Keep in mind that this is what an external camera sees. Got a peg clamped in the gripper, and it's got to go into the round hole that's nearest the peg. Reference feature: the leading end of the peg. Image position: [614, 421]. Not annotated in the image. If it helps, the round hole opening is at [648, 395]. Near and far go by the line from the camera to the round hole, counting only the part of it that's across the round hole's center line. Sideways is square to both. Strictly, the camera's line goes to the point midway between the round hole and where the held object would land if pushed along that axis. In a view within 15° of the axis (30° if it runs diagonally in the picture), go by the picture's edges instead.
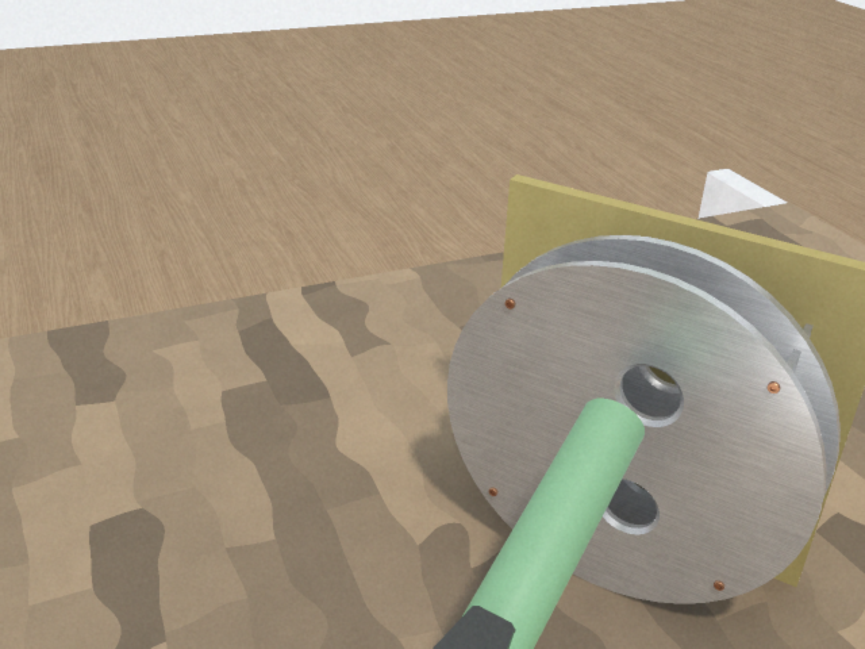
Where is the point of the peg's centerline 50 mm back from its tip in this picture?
[561, 517]

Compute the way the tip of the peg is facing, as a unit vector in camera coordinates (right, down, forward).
[0.50, -0.66, 0.56]

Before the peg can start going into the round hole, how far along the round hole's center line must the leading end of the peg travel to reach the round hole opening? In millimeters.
24.0 mm

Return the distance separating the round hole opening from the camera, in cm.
40.6 cm

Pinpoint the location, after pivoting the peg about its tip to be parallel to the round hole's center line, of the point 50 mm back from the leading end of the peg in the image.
[563, 491]

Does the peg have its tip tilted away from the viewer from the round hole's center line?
no

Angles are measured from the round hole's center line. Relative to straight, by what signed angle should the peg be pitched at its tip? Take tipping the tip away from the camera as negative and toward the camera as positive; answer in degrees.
-16°

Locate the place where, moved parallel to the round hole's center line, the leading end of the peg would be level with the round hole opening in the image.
[634, 392]

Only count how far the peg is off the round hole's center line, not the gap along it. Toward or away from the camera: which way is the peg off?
Away from the camera

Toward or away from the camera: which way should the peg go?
Toward the camera

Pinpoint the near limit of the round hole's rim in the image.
[663, 374]

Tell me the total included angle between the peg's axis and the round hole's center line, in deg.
17 deg
